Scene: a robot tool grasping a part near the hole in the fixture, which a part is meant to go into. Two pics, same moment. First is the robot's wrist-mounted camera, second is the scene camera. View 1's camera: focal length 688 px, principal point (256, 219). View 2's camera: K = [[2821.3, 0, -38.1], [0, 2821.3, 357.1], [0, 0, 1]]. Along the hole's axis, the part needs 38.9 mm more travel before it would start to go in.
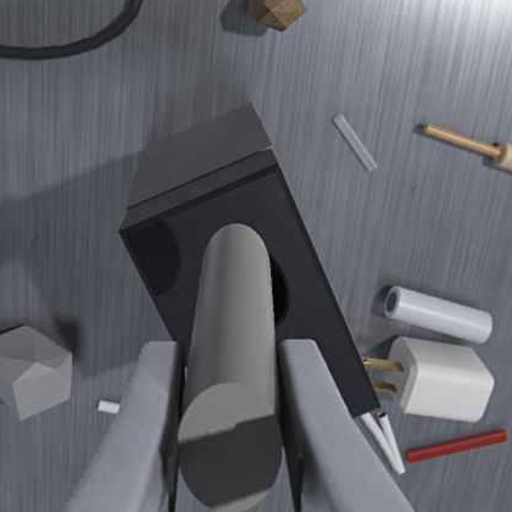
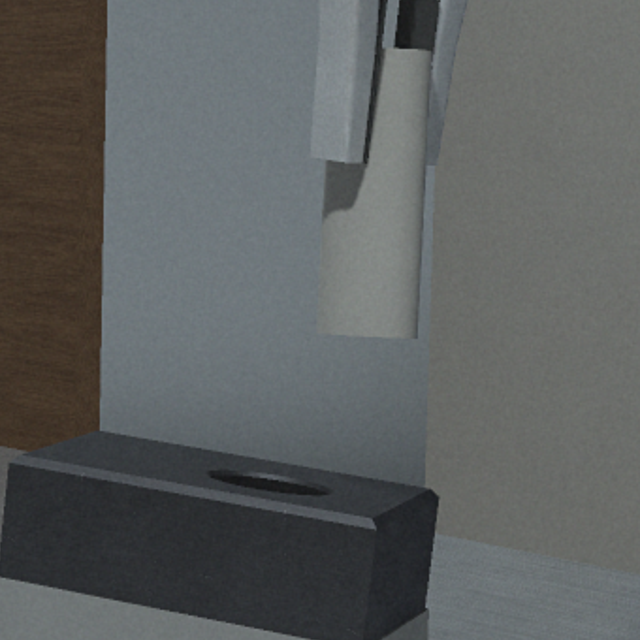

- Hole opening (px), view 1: (252, 288)
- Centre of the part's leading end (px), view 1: (236, 272)
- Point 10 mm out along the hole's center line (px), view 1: (254, 299)
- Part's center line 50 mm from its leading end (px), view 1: (231, 390)
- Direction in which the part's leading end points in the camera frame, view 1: [-0.01, -0.37, 0.93]
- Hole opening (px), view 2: (269, 482)
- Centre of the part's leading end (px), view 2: (366, 336)
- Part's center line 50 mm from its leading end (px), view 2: (377, 123)
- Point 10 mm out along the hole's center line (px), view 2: (274, 441)
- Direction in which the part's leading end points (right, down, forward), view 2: [-0.05, 1.00, 0.03]
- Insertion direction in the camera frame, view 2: [-0.10, 0.98, 0.15]
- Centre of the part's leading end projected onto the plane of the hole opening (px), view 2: (346, 497)
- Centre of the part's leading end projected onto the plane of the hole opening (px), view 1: (232, 231)
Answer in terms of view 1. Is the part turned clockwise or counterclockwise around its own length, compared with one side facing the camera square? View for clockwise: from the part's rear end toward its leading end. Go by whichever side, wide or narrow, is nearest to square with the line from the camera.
Counterclockwise
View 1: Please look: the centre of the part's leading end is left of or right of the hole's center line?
Left
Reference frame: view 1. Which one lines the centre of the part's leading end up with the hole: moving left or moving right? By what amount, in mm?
Right, 4 mm
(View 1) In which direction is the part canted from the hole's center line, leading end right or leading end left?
Right
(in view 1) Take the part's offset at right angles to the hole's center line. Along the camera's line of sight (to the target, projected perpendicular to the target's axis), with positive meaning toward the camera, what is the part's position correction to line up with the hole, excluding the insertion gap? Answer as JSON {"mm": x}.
{"mm": -20}
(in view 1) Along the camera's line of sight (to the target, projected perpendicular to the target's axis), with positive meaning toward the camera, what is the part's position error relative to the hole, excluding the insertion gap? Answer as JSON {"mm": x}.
{"mm": 20}
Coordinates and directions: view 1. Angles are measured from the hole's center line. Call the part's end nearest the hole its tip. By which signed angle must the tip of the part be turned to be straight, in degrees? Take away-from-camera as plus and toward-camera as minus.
+6.9°
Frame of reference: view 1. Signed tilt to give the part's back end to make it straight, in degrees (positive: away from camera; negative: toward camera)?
-6.9°
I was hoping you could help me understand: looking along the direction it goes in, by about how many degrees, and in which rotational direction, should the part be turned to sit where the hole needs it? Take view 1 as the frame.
23.7° counterclockwise
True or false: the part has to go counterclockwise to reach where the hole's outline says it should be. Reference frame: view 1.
True.
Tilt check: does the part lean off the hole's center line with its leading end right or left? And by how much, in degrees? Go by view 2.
Right, 3.9°
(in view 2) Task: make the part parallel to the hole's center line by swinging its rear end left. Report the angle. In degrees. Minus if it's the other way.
-3.9
